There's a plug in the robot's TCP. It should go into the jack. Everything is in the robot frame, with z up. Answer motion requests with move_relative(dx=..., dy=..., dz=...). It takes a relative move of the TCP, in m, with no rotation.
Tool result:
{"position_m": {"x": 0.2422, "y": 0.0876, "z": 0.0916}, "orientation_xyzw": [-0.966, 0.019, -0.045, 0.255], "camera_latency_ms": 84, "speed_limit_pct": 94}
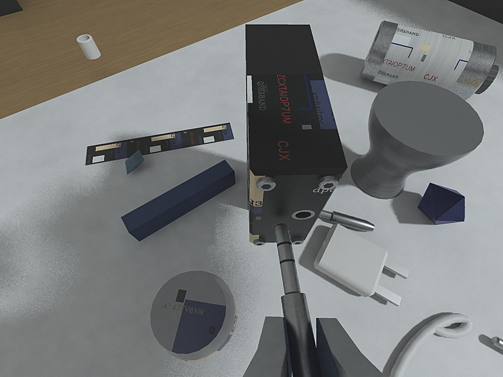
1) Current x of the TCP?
0.2422
